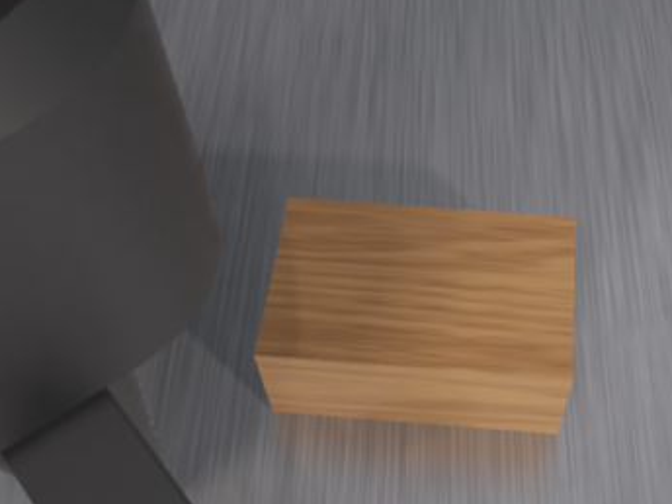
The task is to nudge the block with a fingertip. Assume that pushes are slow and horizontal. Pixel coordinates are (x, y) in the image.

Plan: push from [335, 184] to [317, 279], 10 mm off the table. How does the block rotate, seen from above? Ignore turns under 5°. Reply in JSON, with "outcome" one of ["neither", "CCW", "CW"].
{"outcome": "CCW"}
